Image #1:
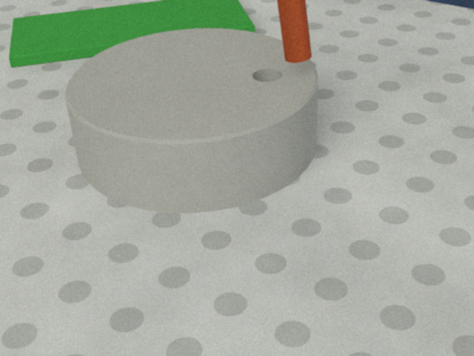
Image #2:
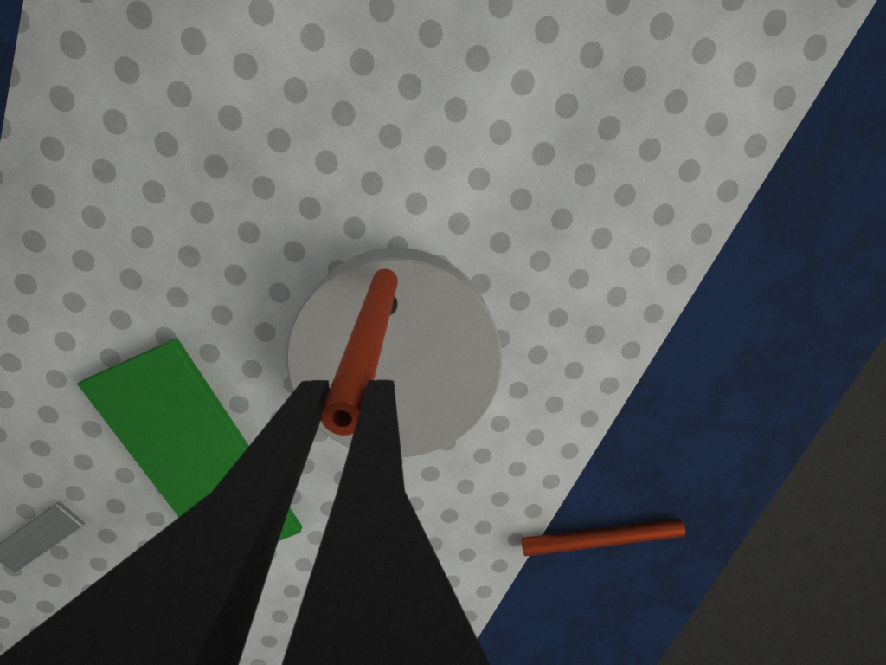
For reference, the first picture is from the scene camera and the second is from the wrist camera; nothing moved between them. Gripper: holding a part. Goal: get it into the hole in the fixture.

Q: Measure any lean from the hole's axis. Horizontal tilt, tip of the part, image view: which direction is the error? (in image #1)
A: Right
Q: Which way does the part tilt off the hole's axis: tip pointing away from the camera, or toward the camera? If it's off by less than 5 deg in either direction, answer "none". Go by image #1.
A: none
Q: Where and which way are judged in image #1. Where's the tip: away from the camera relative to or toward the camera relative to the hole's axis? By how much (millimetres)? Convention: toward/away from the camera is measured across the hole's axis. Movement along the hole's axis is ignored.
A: Toward, 3.4 mm
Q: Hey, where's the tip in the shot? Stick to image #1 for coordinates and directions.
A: (298, 57)
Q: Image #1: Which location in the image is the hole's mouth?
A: (267, 75)
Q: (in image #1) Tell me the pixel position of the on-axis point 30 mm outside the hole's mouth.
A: (265, 0)
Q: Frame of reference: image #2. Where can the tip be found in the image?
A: (385, 280)
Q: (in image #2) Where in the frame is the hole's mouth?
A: (384, 304)
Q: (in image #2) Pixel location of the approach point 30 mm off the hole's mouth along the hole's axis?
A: (378, 325)
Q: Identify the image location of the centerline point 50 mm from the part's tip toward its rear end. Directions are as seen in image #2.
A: (368, 334)
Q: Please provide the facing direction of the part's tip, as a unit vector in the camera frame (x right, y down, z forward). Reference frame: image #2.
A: [0.00, -0.44, 0.90]
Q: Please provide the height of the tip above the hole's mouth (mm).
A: 8.7 mm
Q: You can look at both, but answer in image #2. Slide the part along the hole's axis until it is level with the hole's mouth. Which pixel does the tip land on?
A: (386, 276)
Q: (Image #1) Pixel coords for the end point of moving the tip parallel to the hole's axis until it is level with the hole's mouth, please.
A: (298, 78)
